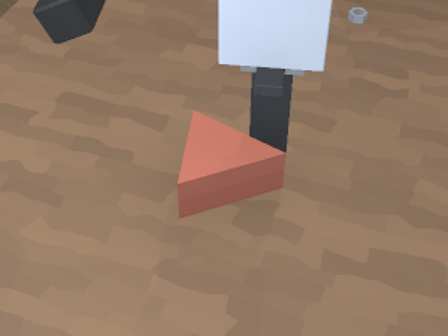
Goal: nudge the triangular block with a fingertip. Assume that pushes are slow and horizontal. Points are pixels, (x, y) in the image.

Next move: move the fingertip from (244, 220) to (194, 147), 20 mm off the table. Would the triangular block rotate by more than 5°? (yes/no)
yes
